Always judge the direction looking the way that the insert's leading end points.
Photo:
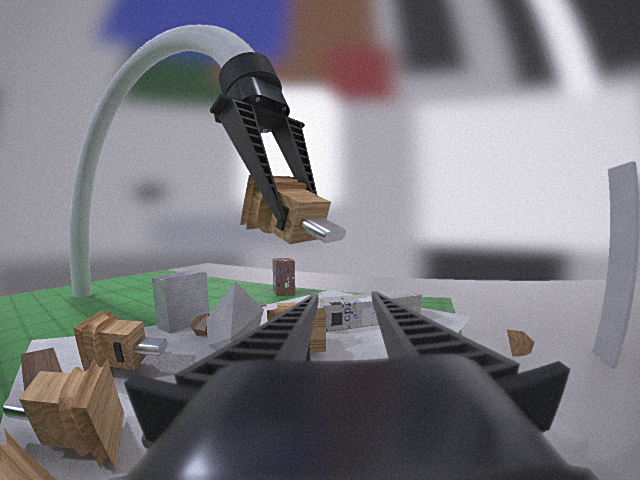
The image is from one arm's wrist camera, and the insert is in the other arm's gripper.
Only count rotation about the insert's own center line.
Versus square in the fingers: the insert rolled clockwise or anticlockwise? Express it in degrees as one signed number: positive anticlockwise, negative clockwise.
-5
